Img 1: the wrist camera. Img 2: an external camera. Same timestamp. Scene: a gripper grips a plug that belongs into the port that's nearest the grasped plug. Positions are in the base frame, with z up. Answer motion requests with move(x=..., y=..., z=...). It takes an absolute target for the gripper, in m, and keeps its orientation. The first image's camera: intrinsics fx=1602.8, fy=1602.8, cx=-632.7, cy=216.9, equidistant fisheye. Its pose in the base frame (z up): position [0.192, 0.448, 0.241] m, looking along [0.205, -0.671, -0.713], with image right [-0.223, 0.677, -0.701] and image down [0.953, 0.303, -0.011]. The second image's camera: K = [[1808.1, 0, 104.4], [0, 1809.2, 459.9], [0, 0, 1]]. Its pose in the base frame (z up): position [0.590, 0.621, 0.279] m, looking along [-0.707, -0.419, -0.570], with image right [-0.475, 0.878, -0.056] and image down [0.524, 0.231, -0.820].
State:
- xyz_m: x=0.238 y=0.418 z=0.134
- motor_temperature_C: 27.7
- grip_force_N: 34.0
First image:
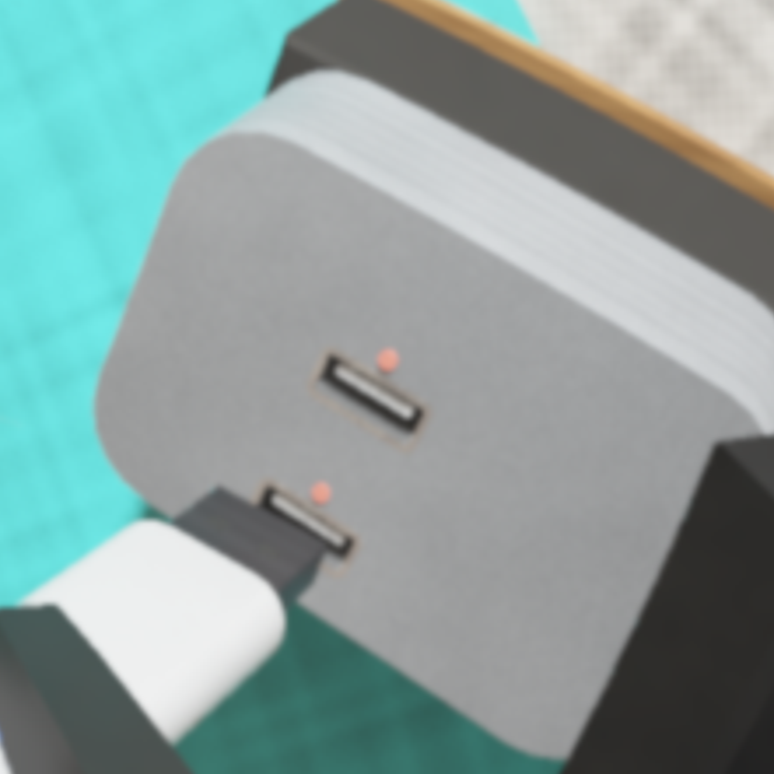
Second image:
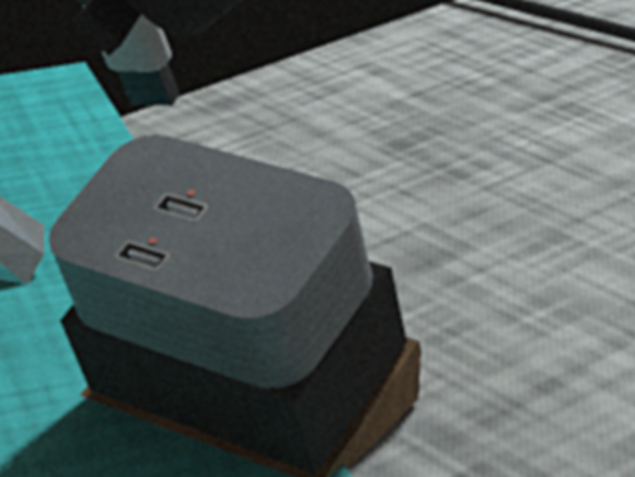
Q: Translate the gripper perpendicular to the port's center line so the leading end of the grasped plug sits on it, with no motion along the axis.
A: move(x=0.240, y=0.417, z=0.133)
